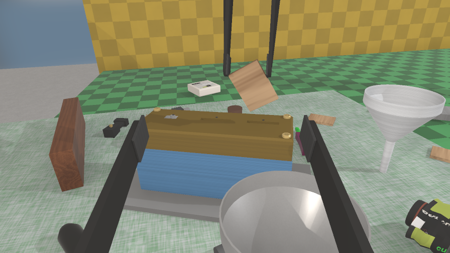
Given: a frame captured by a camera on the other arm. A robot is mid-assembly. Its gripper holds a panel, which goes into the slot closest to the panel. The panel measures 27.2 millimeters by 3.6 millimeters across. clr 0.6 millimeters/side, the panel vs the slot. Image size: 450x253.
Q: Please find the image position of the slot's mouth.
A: (262, 122)

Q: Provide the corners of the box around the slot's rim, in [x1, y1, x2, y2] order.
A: [246, 120, 279, 124]

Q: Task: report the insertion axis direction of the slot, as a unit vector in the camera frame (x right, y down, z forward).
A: [0.03, 0.90, 0.43]

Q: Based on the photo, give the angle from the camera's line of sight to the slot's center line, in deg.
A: 65.5

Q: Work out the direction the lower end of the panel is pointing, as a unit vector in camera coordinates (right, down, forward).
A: [0.52, 0.78, 0.35]

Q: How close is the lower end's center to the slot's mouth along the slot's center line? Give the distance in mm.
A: 16.7 mm

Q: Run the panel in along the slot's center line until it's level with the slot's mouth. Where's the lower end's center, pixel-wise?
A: (263, 122)

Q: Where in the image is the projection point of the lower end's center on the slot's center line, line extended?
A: (263, 104)

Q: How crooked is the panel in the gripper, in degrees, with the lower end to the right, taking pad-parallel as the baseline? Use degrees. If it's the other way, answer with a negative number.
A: +28.6

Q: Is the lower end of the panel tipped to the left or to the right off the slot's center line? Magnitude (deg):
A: 29.4° right
